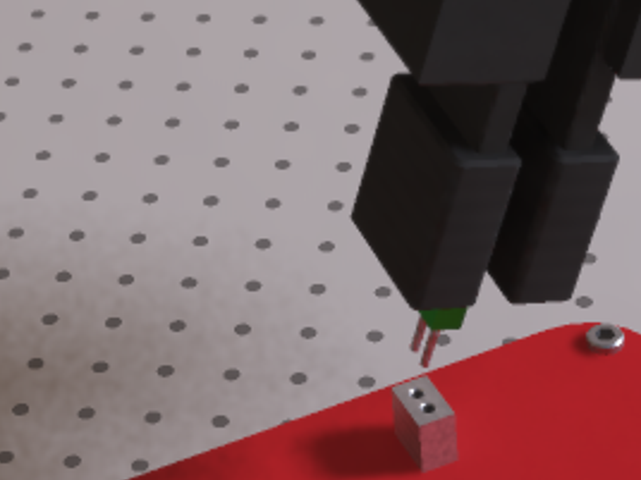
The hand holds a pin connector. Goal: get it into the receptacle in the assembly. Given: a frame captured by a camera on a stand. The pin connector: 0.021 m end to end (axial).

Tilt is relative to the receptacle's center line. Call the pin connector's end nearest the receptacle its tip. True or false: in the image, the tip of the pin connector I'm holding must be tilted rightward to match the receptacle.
True
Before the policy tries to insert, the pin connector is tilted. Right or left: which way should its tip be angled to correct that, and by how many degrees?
Right, 18 degrees
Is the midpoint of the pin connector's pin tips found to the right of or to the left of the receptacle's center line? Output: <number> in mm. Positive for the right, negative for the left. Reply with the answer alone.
0.0
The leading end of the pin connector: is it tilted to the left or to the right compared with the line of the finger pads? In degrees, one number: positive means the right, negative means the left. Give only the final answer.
0
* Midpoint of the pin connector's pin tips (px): (419, 356)
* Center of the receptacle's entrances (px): (422, 400)
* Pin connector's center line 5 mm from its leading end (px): (430, 320)
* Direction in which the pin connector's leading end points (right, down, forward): [-0.18, 0.85, 0.49]
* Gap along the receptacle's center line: 6.3 mm
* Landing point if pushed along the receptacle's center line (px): (422, 400)
